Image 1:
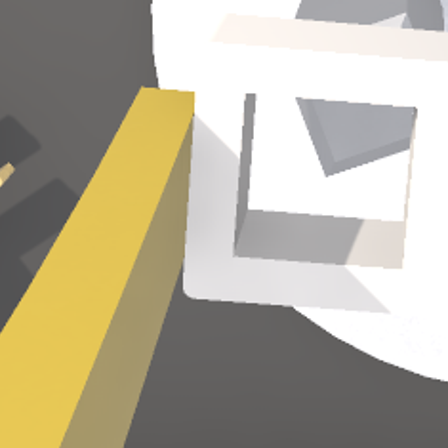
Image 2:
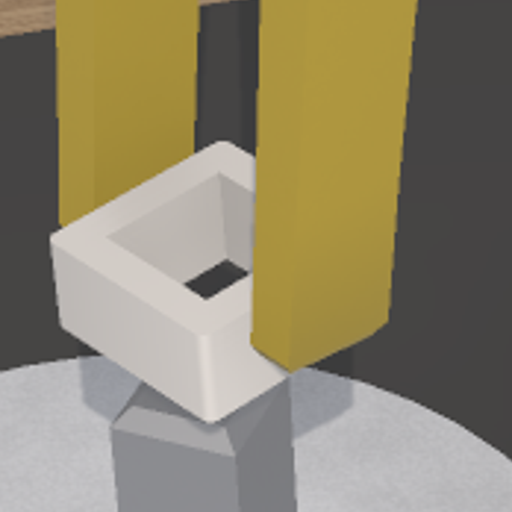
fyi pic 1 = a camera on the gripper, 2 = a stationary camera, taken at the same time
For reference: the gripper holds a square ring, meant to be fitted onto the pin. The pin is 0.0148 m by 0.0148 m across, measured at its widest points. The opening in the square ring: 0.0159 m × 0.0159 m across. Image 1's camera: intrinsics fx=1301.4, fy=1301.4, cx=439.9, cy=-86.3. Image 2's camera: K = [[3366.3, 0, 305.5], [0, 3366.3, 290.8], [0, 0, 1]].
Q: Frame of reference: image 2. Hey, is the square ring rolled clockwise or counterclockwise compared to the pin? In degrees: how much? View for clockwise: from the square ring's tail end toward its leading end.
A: 24.7° clockwise

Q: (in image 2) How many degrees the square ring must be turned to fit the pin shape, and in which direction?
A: 24.7° counterclockwise

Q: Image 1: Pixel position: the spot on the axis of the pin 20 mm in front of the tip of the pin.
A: (355, 167)

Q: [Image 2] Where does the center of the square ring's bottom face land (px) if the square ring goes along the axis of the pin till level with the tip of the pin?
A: (225, 392)

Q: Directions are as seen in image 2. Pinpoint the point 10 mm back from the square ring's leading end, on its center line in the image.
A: (213, 246)

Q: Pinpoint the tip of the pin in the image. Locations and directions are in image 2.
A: (198, 386)

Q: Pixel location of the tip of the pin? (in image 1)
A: (364, 101)

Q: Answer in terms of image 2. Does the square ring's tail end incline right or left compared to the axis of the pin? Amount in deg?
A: 0.6° left

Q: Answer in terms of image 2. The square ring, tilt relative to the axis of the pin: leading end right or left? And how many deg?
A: 0.6° right

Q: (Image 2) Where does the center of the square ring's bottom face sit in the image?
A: (220, 322)

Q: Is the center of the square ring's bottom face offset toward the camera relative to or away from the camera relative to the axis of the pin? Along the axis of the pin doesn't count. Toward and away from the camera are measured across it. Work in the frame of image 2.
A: Toward

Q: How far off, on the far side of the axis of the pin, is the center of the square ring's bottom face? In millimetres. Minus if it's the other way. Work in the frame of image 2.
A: -1

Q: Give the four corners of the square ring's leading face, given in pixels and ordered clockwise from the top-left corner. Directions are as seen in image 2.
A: (55, 325), (229, 224), (386, 318), (210, 427)

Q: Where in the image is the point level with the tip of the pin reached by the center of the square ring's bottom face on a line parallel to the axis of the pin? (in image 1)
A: (337, 111)

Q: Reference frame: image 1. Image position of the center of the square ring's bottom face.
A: (331, 141)

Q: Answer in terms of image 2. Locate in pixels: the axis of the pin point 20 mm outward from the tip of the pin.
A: (187, 238)

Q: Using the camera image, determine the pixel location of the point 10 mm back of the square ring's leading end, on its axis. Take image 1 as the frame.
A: (325, 176)

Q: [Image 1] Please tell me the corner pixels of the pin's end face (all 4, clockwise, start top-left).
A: (300, 72), (395, 39), (428, 130), (335, 162)

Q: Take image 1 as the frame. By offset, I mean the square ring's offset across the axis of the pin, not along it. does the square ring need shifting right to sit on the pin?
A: yes
